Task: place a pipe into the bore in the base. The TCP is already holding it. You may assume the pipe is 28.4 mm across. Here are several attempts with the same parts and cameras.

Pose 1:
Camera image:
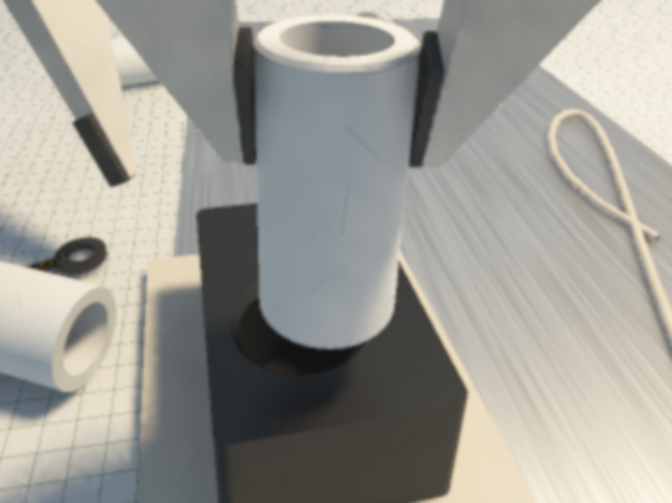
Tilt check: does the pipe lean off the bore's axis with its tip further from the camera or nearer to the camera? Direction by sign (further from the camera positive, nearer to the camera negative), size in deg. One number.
0.0
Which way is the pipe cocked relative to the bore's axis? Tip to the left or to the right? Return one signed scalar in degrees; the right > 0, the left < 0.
0.0
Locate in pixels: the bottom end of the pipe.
(326, 297)
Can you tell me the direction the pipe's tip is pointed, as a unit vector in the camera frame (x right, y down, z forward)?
[-0.02, 0.89, 0.45]

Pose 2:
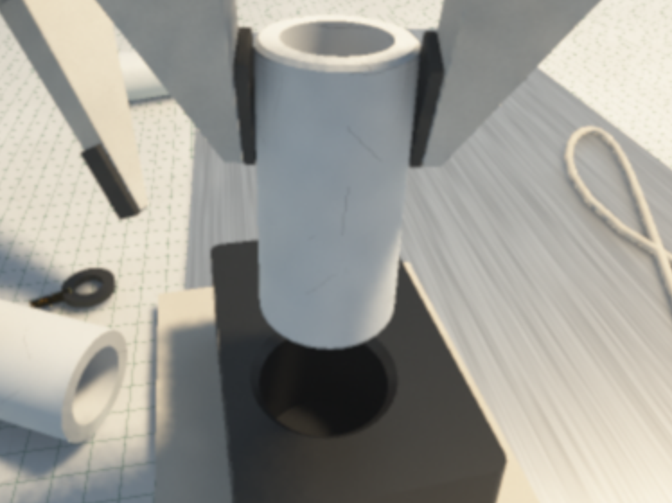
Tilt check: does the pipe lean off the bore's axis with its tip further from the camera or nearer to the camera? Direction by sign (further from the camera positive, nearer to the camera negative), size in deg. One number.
0.0
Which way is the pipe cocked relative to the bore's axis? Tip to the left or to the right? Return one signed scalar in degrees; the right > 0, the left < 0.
0.0
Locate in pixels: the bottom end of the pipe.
(326, 297)
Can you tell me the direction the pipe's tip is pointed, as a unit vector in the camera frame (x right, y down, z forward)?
[-0.02, 0.89, 0.45]

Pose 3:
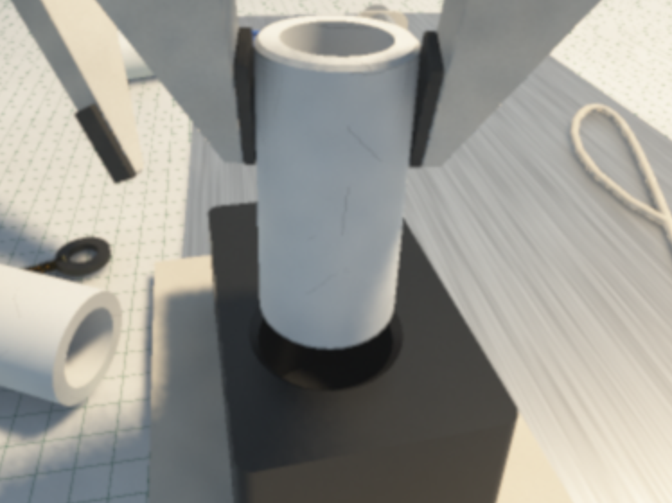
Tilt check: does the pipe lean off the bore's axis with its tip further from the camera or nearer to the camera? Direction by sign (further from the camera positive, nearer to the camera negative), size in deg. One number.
0.0
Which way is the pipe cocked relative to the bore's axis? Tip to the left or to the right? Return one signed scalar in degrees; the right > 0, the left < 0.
0.0
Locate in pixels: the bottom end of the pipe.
(326, 297)
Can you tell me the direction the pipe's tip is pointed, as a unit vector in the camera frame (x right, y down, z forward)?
[-0.02, 0.89, 0.45]

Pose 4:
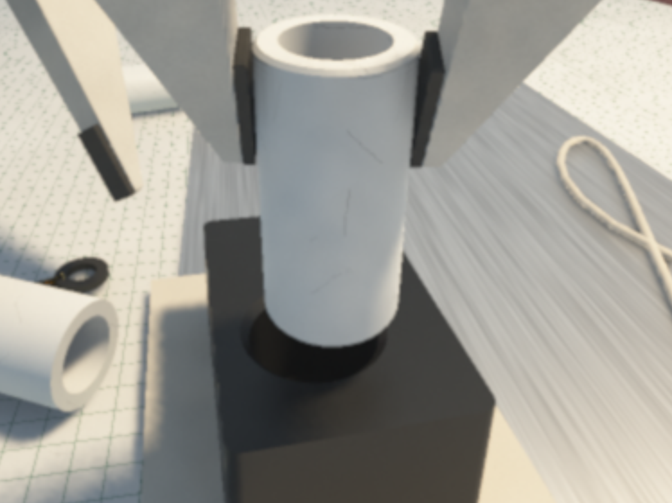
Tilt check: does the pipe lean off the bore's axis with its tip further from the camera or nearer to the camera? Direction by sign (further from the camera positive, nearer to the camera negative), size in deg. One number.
6.3
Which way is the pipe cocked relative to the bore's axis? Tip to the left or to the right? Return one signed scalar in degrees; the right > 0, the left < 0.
1.0
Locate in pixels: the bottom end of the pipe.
(331, 294)
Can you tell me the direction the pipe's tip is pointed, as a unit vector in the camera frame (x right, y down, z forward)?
[0.00, 0.88, 0.47]

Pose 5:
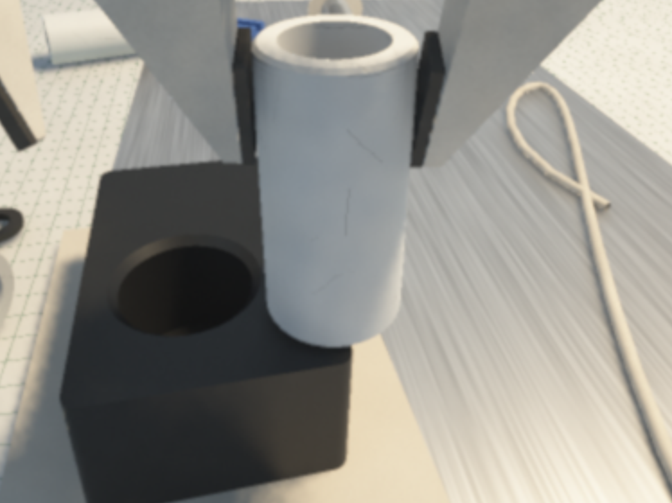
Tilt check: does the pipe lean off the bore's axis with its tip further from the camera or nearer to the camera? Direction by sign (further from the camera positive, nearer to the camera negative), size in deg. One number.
0.8
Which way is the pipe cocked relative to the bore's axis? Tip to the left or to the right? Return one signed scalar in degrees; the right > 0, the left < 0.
1.5
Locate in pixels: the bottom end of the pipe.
(333, 294)
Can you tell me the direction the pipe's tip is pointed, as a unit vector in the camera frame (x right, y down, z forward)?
[0.01, 0.88, 0.47]

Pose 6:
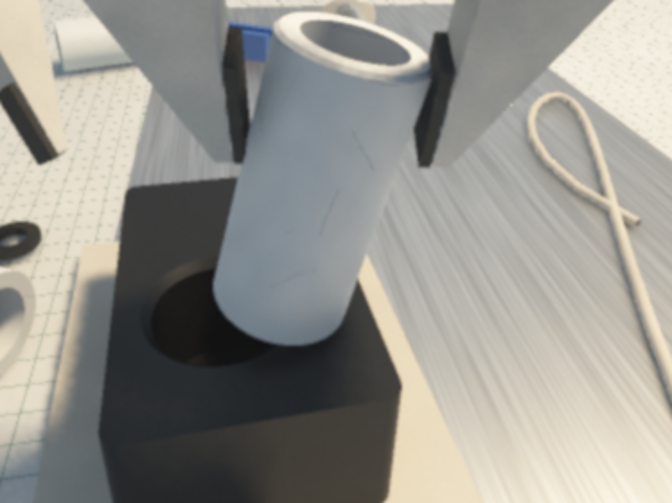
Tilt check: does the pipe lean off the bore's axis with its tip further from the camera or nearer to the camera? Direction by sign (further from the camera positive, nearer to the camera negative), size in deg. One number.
1.9
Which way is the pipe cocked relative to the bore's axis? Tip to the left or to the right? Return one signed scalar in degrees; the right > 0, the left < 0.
-13.0
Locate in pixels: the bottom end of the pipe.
(280, 292)
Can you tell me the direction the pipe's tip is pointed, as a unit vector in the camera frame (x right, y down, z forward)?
[-0.25, 0.86, 0.44]

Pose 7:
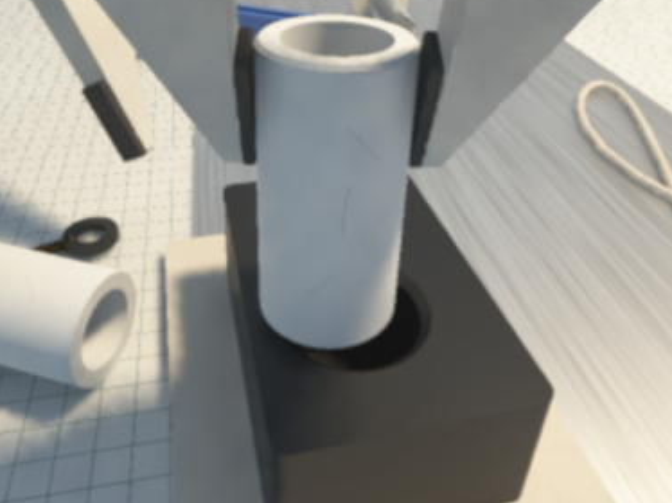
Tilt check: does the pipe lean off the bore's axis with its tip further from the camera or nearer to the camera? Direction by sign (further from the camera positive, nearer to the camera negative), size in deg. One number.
-1.9
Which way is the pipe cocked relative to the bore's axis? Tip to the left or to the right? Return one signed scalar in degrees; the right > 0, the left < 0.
0.6
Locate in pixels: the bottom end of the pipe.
(326, 297)
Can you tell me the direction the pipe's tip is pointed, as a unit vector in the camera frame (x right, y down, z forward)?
[-0.02, 0.89, 0.45]

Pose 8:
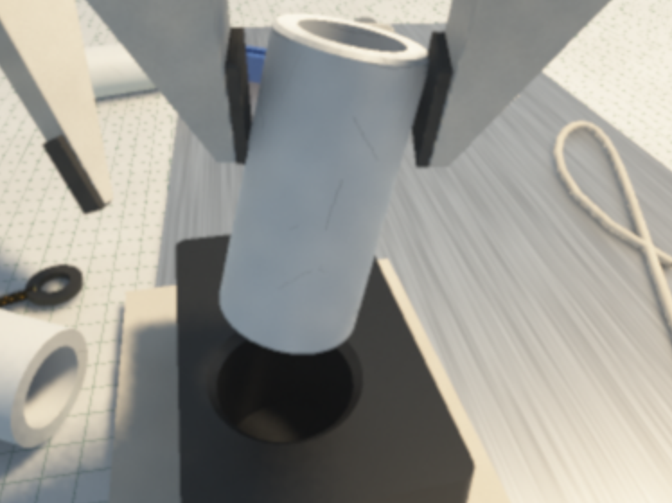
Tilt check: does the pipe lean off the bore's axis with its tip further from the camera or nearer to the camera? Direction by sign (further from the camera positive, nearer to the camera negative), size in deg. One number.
-5.5
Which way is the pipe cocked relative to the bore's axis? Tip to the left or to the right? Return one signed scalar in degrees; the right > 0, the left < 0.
-11.1
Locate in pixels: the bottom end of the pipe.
(288, 304)
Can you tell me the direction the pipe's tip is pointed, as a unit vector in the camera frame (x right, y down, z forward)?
[-0.21, 0.91, 0.34]
